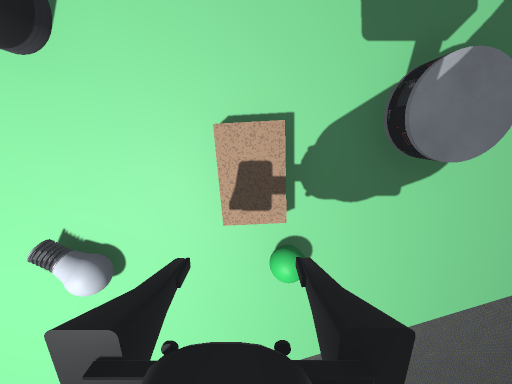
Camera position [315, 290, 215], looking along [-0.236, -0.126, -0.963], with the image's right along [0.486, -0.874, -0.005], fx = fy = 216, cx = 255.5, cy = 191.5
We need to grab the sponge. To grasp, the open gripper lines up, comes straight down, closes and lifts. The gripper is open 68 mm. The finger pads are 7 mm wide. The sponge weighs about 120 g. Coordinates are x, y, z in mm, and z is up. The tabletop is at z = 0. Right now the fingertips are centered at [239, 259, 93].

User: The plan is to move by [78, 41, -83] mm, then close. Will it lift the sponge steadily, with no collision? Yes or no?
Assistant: Yes

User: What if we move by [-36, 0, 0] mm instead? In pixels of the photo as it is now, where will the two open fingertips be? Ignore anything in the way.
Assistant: [168, 302] and [267, 302]

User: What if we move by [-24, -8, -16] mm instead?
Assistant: [193, 279] and [283, 278]
